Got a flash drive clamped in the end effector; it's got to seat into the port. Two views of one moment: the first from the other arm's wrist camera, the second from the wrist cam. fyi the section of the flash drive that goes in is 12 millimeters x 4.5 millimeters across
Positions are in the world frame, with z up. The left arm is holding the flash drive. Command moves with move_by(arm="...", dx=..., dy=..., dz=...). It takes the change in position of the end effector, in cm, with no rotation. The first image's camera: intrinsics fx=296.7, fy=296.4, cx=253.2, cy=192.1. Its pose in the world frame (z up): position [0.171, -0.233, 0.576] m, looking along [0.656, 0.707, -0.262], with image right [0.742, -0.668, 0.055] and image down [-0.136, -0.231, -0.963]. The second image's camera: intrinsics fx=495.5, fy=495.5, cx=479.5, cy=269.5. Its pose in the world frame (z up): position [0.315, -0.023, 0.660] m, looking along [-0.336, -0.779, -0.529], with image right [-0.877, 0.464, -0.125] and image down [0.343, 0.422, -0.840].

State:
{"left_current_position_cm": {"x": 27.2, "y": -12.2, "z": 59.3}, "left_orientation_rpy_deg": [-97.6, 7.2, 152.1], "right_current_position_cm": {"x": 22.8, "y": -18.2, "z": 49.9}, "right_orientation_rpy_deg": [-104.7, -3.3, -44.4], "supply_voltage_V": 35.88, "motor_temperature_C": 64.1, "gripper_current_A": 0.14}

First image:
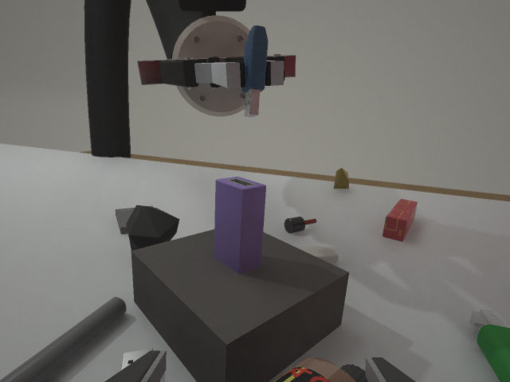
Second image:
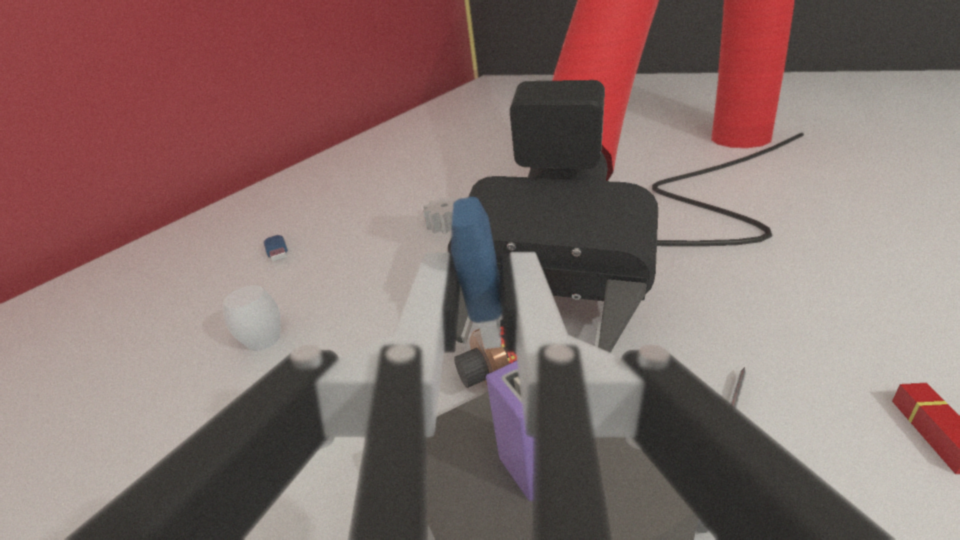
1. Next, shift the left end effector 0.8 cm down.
move_by(arm="left", dx=0.0, dy=0.0, dz=-0.8)
